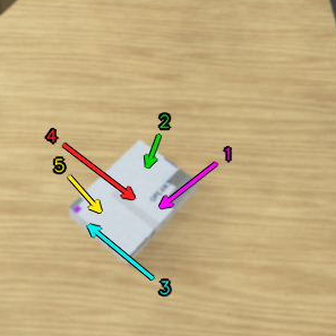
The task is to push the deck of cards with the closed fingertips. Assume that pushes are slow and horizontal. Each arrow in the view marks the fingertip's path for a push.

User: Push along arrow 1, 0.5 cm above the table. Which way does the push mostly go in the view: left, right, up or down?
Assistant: left

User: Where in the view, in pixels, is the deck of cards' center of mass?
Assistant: (133, 199)

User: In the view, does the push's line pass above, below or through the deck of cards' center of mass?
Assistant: Below it

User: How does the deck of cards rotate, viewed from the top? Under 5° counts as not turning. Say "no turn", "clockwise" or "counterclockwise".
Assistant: clockwise
